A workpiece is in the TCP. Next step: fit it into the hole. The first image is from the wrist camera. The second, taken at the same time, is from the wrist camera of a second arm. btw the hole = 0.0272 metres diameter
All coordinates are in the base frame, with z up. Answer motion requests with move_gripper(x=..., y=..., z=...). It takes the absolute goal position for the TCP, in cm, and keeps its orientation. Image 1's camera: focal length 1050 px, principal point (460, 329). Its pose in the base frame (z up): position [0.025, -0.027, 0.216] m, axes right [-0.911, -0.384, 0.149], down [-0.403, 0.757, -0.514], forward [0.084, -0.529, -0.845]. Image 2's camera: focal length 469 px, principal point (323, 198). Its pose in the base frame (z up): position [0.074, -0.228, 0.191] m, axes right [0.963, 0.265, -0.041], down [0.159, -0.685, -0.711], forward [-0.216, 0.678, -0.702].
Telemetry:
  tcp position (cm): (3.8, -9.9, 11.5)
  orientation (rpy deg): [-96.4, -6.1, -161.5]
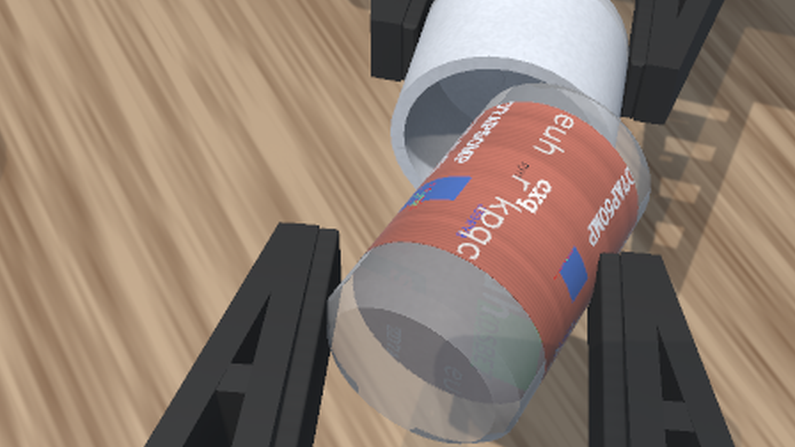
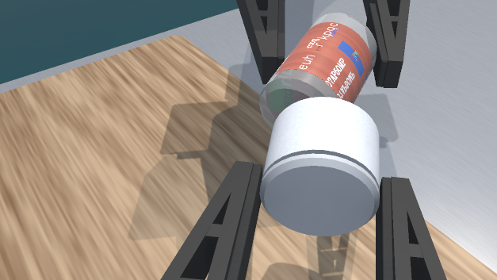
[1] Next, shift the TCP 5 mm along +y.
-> move_gripper(x=3.8, y=-9.4, z=11.5)
